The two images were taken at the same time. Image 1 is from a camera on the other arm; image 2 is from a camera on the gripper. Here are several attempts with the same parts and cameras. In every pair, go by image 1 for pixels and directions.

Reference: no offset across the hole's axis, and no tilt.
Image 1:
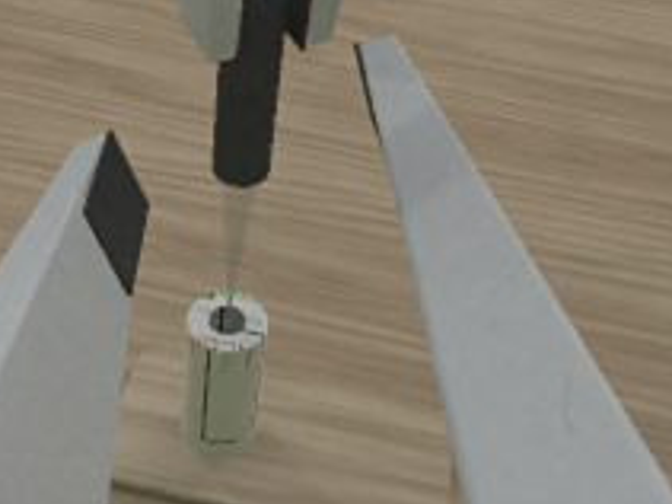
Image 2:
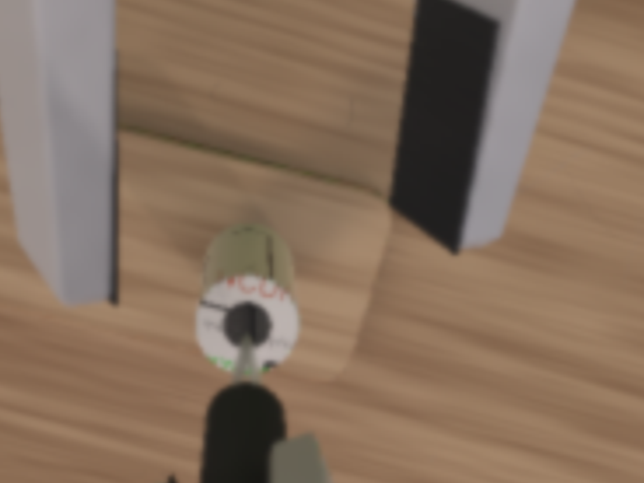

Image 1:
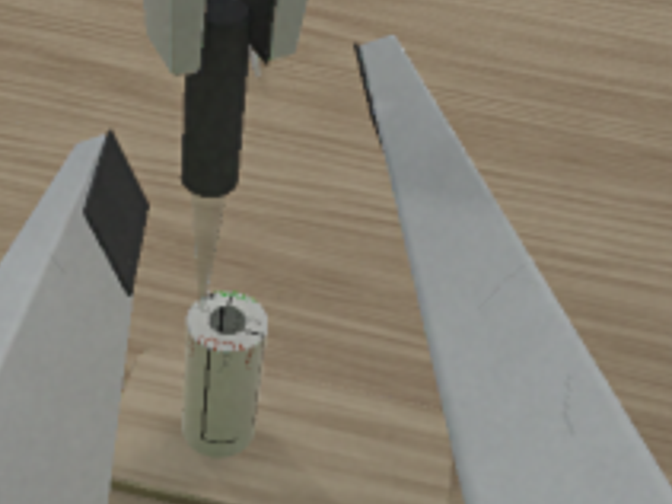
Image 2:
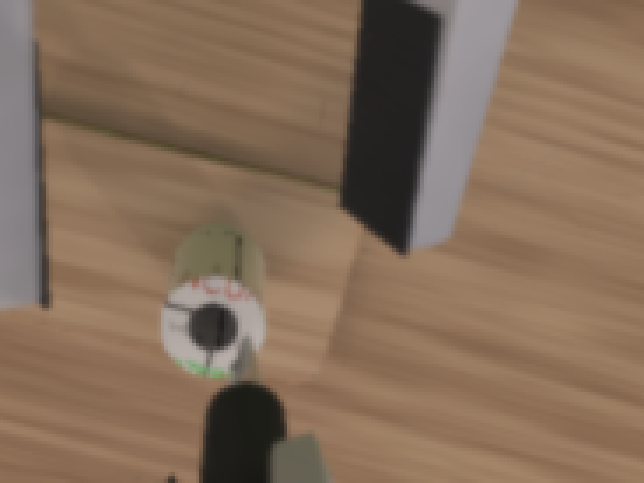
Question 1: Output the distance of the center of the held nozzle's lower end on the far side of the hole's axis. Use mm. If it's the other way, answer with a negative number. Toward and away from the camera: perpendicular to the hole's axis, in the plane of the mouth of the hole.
0.4
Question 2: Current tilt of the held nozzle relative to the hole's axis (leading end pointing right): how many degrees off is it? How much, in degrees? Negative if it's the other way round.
0.0
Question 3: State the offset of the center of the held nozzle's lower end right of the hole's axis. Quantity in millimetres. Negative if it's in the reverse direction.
-7.2
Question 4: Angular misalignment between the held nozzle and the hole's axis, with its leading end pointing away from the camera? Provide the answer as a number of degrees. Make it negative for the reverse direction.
0.0
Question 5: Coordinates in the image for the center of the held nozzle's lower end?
(201, 305)
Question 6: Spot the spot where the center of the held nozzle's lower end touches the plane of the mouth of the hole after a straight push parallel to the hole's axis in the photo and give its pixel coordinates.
(201, 317)
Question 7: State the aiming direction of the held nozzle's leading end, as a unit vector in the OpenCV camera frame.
[-0.07, 0.79, 0.61]

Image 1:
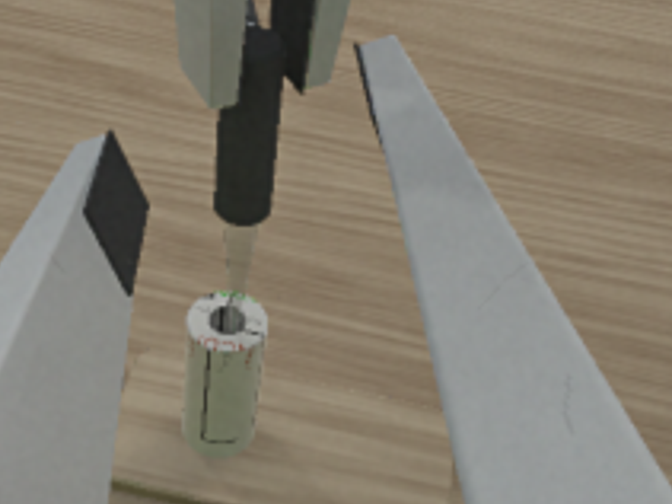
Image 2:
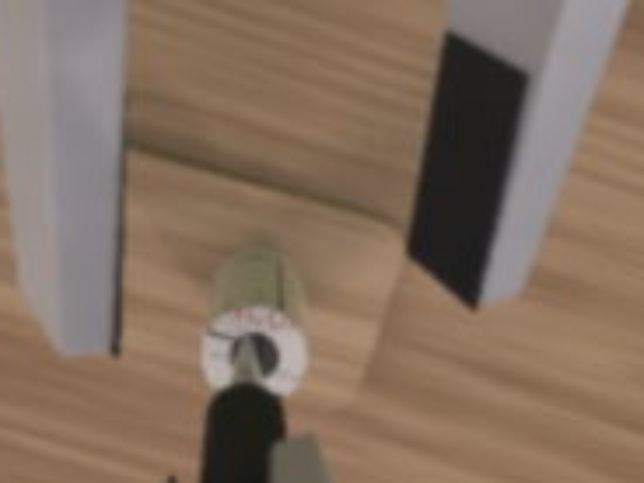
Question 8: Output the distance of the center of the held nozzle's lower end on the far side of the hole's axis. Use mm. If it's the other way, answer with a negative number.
-3.6
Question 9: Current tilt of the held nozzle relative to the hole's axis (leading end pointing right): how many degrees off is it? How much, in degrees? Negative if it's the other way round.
0.9
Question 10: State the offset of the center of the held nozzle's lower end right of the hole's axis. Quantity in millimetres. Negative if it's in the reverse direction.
2.0
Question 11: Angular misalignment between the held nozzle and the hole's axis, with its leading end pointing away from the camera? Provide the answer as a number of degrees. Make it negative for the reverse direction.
0.0
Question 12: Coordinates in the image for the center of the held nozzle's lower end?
(233, 330)
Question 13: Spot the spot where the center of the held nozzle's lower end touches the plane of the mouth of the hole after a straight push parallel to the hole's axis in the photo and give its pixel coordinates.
(233, 331)
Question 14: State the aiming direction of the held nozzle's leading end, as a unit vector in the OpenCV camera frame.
[-0.05, 0.79, 0.61]

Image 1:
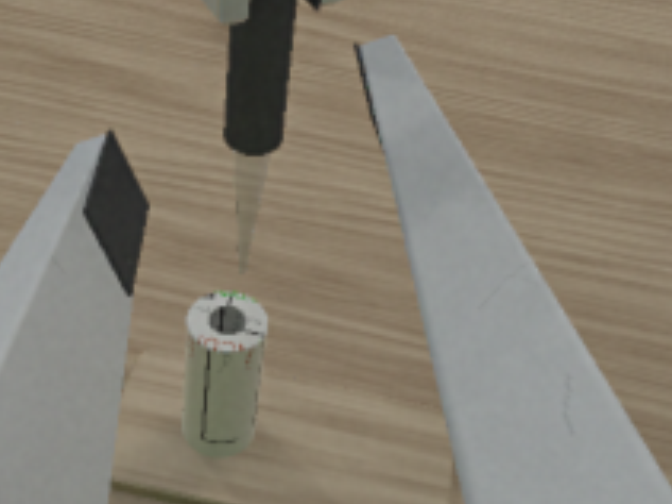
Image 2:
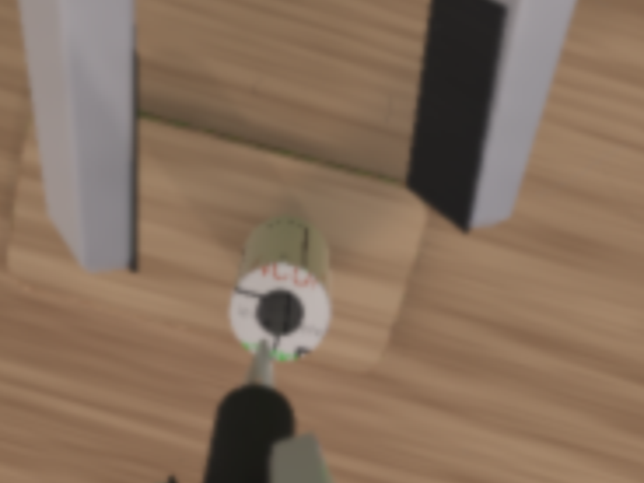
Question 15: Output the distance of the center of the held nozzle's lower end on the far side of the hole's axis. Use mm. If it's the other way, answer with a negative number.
1.4
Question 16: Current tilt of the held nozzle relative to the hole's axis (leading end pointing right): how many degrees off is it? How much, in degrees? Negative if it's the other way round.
0.6
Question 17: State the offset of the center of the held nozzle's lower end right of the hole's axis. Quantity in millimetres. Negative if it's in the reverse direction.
2.7
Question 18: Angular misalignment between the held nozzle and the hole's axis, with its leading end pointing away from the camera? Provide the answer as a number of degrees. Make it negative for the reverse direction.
0.1
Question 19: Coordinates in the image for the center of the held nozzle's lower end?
(242, 271)
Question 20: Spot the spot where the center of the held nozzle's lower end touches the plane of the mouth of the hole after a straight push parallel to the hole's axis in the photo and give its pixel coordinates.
(237, 317)
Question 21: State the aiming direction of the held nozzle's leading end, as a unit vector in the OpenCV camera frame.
[-0.06, 0.79, 0.61]
